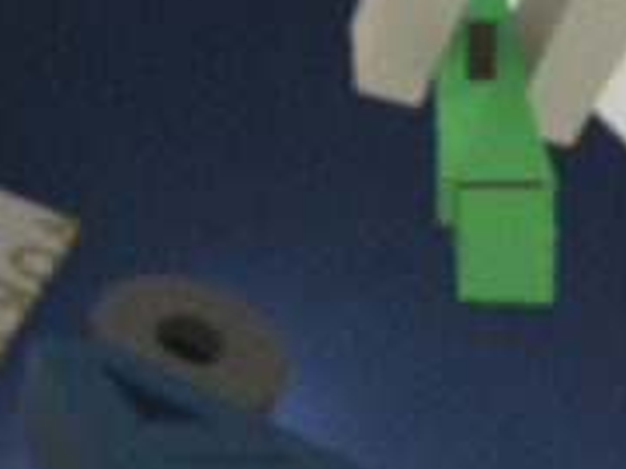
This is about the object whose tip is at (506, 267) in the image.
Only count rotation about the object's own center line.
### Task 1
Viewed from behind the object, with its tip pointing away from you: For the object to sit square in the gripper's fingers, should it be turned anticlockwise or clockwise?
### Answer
anticlockwise
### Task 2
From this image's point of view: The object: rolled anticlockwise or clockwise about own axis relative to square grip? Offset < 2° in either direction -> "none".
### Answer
anticlockwise
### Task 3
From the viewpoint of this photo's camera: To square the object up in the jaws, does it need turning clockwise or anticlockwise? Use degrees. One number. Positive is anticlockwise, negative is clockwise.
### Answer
-19
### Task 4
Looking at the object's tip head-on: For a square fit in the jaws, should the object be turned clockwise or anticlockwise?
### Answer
clockwise
